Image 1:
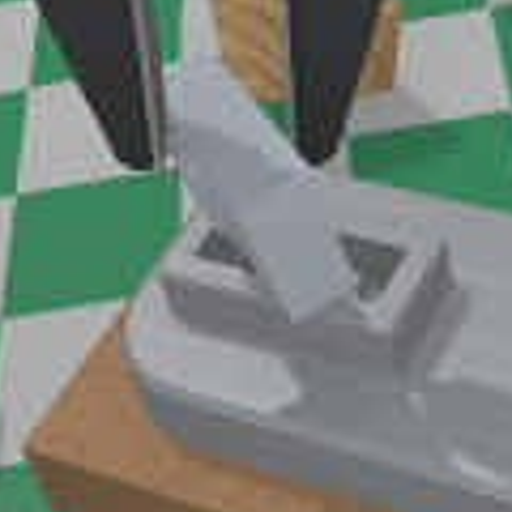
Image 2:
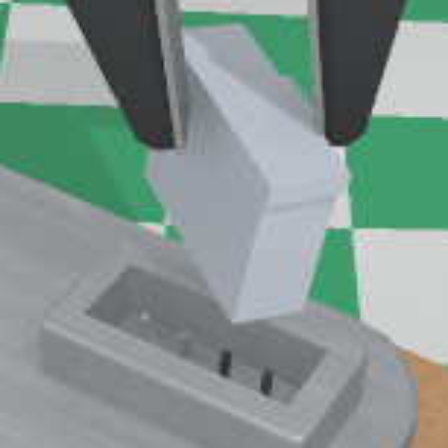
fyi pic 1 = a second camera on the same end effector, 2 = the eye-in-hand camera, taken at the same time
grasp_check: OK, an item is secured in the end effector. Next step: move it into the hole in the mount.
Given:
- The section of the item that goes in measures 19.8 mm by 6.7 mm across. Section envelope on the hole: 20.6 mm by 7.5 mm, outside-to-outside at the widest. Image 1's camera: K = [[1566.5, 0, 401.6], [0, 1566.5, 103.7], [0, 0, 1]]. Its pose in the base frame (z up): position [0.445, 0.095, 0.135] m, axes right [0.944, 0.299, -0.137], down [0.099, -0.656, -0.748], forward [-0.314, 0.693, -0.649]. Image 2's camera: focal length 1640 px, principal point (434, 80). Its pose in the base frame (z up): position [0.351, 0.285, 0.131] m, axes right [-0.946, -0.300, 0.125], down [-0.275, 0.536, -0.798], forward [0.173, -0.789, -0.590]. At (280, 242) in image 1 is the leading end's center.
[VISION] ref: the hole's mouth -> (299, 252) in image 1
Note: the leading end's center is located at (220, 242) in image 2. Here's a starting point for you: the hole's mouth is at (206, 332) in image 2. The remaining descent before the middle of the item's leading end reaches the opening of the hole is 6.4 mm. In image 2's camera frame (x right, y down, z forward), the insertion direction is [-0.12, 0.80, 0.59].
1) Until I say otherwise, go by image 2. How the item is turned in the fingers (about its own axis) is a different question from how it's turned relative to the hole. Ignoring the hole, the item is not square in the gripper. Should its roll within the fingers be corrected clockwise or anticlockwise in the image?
Clockwise
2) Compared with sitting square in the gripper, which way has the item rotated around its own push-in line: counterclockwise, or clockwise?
It has rotated counterclockwise, by 28 degrees.
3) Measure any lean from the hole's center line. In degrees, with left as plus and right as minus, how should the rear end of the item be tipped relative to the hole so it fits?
+8°
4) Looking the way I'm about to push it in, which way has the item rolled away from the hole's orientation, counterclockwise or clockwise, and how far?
Clockwise, 35°.
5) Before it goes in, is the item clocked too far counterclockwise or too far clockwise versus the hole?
clockwise
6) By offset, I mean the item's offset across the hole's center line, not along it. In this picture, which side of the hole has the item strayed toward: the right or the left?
It has strayed toward the right.
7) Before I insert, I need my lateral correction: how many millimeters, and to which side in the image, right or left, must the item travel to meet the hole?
0.7 mm, left
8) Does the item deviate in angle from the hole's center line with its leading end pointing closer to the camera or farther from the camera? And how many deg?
2° closer
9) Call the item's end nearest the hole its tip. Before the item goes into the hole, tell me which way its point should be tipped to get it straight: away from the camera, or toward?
Away
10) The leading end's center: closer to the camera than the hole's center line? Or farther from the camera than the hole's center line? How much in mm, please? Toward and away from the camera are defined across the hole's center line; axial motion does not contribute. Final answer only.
4.7 mm farther
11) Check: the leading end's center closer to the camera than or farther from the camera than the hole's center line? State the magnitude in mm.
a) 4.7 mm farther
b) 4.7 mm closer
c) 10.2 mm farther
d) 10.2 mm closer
a
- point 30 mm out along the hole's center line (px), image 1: (236, 11)
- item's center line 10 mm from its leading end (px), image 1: (243, 170)
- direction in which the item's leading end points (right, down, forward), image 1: [0.27, 0.70, 0.66]
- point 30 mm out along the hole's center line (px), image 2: (222, 57)
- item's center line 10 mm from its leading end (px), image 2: (242, 154)
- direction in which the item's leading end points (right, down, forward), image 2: [-0.26, 0.80, 0.54]
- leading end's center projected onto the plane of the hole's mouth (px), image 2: (216, 294)
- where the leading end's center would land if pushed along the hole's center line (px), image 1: (292, 288)
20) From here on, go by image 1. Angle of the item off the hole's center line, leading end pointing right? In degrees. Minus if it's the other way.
8
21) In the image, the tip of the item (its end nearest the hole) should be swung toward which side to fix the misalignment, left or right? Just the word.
left
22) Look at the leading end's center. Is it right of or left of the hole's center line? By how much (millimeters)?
1.5 mm left
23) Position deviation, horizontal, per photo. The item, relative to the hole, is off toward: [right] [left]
Left
